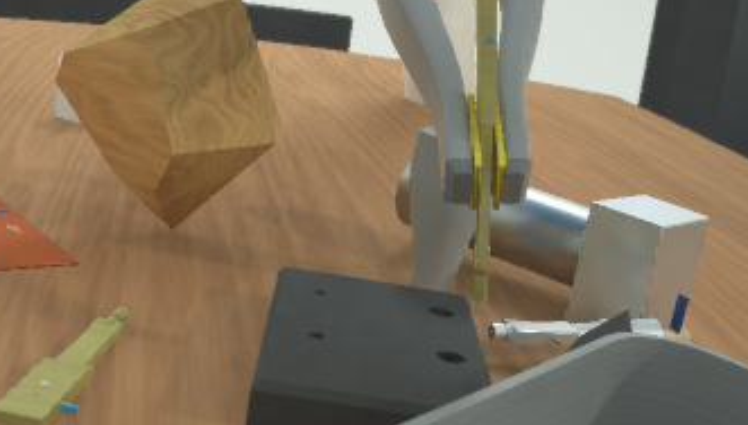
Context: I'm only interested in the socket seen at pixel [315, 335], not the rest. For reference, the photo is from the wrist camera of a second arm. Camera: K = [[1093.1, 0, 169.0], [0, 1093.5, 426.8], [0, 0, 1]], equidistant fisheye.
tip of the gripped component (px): x=479, y=299
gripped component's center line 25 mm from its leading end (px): x=484, y=185
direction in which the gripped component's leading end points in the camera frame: [0.03, 0.94, 0.33]
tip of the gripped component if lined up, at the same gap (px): x=324, y=275
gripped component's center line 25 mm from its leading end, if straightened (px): x=501, y=189
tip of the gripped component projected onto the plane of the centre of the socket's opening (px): x=467, y=358
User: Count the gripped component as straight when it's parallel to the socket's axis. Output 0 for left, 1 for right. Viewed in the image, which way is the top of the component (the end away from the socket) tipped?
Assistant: 0
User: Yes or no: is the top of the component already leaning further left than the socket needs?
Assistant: yes
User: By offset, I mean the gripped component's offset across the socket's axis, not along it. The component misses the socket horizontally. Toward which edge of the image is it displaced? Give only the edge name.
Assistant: right
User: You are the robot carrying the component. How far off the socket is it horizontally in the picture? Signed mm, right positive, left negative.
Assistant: +34.1 mm
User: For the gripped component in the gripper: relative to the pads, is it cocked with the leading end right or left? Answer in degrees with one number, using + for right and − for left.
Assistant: -2
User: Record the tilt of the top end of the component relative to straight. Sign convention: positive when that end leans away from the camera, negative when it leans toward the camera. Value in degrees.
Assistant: 5°
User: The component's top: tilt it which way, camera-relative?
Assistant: Toward the camera.
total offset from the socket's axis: 34.4 mm
